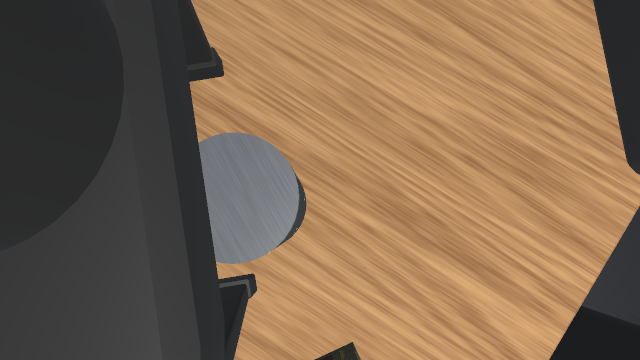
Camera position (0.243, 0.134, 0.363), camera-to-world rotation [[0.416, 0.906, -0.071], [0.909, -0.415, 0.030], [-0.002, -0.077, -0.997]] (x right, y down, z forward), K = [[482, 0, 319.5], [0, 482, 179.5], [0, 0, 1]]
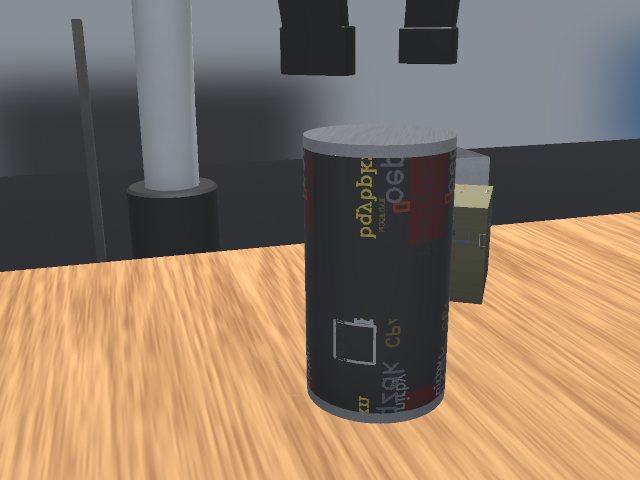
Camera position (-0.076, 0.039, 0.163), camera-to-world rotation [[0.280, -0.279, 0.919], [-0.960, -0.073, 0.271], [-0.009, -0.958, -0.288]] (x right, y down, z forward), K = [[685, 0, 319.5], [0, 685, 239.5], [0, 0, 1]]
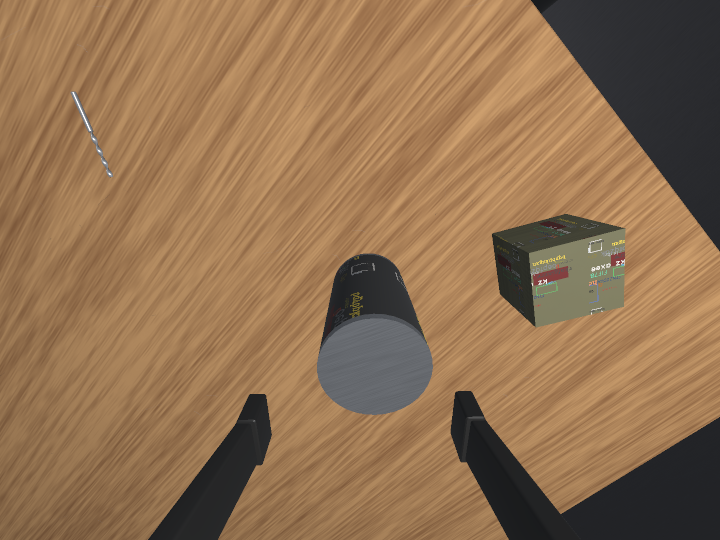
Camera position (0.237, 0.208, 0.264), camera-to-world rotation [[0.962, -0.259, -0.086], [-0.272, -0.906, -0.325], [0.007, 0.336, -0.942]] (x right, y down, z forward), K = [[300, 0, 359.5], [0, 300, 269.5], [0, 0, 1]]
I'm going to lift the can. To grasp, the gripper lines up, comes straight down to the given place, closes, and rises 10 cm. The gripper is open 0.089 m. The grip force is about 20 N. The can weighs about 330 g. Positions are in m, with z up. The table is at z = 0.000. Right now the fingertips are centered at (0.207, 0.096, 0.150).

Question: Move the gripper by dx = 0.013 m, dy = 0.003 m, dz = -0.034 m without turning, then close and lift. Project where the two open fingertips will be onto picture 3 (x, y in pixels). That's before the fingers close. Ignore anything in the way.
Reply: (304, 360) and (456, 358)

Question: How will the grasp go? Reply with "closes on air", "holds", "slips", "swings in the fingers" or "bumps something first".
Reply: holds
